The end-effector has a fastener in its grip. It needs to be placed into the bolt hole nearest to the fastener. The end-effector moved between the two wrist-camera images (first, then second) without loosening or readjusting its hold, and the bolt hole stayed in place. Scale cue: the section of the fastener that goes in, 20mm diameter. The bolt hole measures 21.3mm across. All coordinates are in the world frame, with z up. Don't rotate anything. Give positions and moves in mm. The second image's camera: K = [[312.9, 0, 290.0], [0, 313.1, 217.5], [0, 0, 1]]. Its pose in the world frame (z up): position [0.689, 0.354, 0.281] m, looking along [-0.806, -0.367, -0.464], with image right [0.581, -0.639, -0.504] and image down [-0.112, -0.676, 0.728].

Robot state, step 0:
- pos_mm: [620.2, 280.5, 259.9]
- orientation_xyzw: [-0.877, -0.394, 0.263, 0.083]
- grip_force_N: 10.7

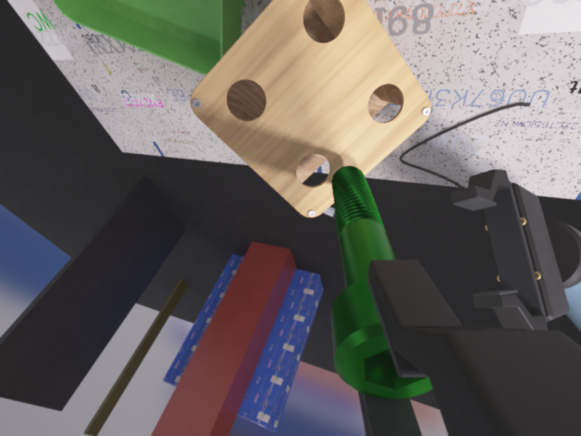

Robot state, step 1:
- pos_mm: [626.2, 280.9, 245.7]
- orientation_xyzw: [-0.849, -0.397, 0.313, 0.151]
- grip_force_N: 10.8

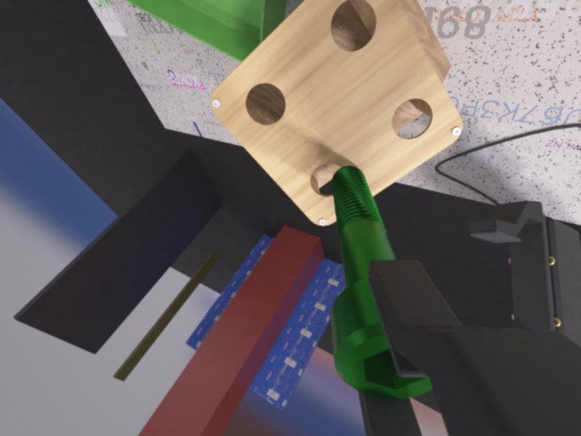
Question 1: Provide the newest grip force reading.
10.8 N
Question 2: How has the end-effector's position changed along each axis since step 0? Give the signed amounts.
[6.0, 0.4, -14.2]
